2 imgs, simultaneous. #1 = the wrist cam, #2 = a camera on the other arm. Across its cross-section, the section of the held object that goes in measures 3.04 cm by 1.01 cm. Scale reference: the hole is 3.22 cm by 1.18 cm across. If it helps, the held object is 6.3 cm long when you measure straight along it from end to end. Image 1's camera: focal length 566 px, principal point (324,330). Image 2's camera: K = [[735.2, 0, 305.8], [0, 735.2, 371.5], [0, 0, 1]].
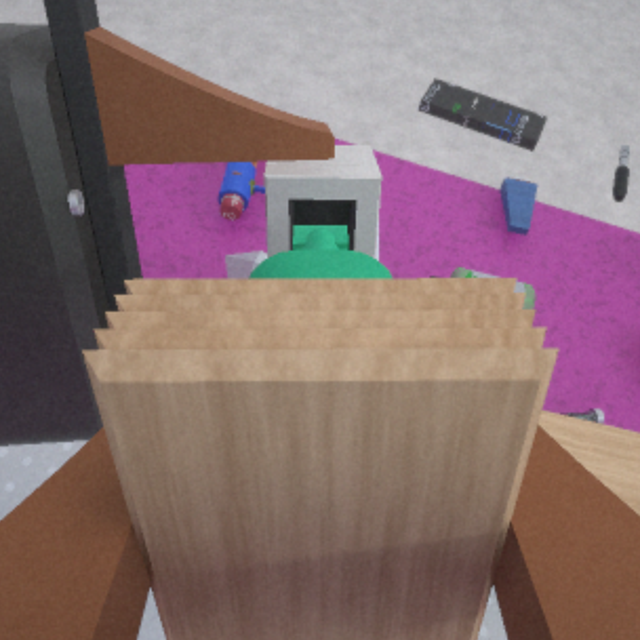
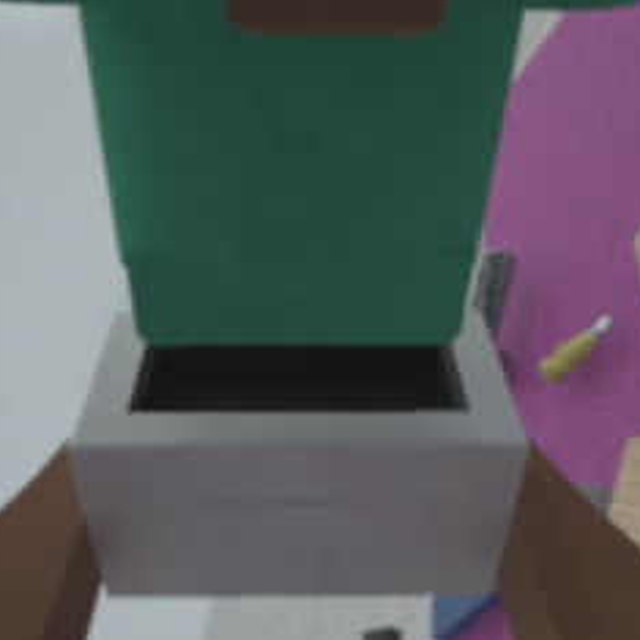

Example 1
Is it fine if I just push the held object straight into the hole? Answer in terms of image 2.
Yes. It's lined up and straight, so guide it straight in.

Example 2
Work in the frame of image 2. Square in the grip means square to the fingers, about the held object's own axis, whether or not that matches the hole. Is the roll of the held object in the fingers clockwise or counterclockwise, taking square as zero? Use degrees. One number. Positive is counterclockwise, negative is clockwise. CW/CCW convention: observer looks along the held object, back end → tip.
0.0
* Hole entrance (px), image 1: (321,275)
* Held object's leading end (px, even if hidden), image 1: (320,290)
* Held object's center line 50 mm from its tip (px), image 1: (321,475)
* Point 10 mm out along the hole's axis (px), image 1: (322,297)
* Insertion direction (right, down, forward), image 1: [-0.03, -0.54, 0.84]
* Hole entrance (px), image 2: (298,369)
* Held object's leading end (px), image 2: (298,315)
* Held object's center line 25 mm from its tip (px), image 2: (302,54)
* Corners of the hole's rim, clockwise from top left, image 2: (155,338), (440,337), (459,405), (137,406)
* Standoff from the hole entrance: 7 mm
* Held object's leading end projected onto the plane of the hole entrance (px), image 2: (298,371)
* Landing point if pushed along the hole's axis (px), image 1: (320,275)
